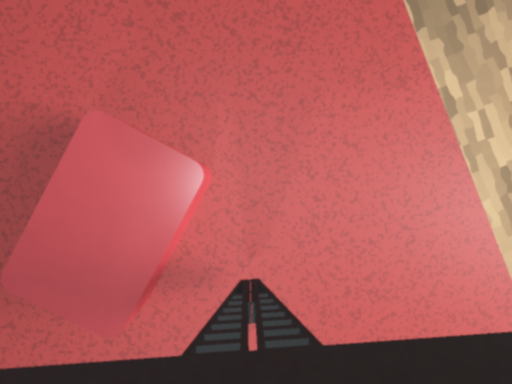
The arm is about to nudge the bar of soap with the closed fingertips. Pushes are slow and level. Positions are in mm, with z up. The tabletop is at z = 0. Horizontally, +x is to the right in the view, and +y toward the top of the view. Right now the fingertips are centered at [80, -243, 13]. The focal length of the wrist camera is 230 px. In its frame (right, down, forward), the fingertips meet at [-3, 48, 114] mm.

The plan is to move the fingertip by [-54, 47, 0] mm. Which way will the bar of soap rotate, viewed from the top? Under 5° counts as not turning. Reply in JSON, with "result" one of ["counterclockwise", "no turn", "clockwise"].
{"result": "counterclockwise"}

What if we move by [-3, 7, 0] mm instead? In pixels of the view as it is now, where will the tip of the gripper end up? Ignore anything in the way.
[244, 274]

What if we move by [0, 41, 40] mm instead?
[252, 217]
